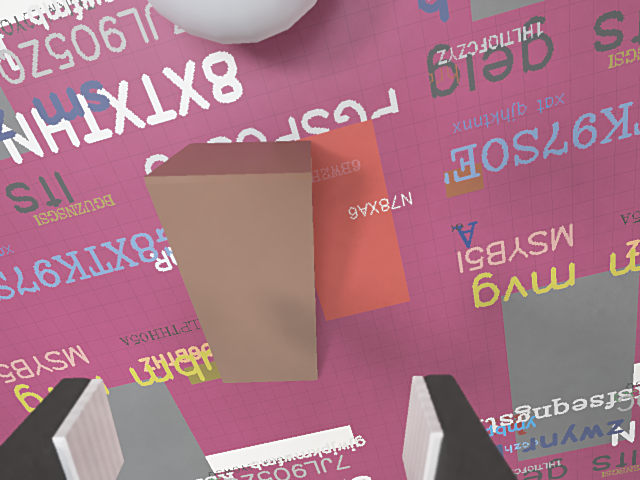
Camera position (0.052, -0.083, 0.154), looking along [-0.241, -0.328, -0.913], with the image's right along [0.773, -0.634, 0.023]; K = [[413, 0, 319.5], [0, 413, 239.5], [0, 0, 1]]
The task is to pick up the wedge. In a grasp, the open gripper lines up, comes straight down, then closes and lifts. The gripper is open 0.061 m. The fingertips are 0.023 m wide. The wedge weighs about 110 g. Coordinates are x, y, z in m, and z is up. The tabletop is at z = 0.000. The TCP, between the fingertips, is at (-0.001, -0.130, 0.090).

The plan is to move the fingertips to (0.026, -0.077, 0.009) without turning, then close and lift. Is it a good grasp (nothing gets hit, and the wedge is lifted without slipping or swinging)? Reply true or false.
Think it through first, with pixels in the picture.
Open fingertips: (145, 93) and (330, 94)
Their height above the table: 0.009 m
Way in: clear.
Between the pads: nothing. They close 0.005 m to the side of it.
Answer: false

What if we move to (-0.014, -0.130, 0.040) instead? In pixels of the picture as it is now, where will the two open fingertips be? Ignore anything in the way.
(153, 317) and (339, 316)

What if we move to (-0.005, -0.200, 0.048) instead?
(312, 439) and (480, 436)

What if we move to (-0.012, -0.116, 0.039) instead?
(126, 280) and (318, 279)

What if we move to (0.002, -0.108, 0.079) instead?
(64, 311) and (347, 310)
